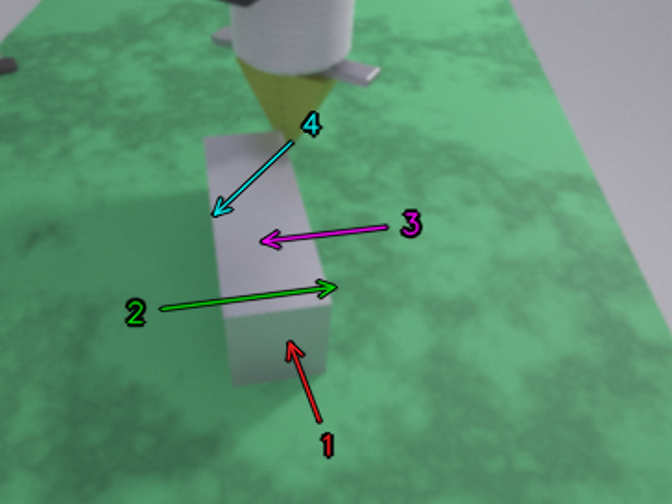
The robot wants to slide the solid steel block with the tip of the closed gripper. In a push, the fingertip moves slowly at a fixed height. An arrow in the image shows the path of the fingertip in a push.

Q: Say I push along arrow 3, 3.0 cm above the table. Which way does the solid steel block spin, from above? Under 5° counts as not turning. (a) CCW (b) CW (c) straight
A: c

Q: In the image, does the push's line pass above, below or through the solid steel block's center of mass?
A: Through it

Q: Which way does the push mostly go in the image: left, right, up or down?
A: left

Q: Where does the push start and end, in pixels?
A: From [386, 227] to [263, 241]
